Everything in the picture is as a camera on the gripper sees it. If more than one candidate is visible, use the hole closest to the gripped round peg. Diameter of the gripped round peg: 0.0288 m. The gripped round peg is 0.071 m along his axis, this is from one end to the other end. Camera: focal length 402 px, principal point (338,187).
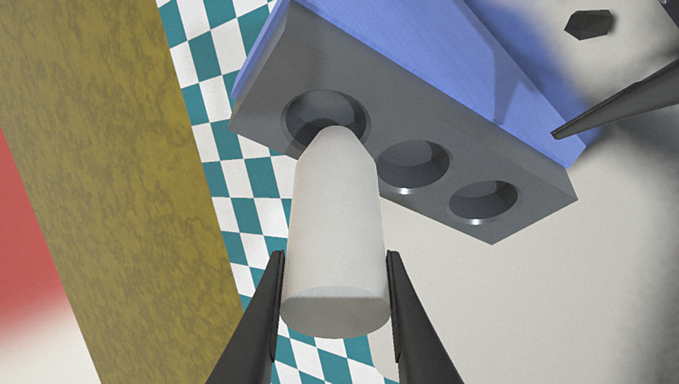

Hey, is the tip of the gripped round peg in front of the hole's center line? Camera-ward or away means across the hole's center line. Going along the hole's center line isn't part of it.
No

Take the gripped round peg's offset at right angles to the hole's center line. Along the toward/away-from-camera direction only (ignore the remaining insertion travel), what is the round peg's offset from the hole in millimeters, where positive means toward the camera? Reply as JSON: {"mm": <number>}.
{"mm": -5.0}

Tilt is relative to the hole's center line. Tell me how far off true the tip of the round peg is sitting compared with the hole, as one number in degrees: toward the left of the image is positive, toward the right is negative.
2°

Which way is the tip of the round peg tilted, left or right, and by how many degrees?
Left, 2 degrees

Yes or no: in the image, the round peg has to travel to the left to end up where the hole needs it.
Yes

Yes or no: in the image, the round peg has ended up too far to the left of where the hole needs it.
No

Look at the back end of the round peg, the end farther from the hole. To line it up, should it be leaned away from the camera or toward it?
Away

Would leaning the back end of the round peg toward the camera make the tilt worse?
Yes
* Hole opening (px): (325,126)
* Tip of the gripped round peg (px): (336,142)
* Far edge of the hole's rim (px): (324,154)
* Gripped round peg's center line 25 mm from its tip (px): (335,188)
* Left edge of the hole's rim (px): (285,123)
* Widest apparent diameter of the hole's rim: 82 px
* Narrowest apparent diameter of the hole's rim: 60 px
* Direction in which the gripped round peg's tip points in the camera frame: [0.00, -0.71, 0.70]
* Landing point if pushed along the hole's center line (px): (336,136)
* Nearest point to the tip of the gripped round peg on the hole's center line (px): (325,132)
